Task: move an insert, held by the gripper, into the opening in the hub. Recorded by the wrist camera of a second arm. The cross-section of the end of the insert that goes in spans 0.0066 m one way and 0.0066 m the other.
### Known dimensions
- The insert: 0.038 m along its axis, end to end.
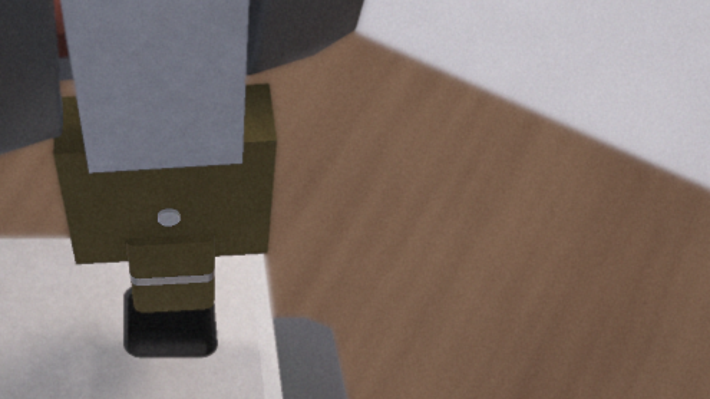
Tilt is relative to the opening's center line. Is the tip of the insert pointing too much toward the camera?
No
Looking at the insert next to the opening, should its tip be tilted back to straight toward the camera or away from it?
Its tip should be tilted back toward the camera.
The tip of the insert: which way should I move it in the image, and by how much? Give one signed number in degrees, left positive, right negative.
4°
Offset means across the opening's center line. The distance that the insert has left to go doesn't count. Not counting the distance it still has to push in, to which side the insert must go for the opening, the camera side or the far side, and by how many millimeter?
To the far side, 1.0 mm.
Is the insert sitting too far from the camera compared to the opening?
No
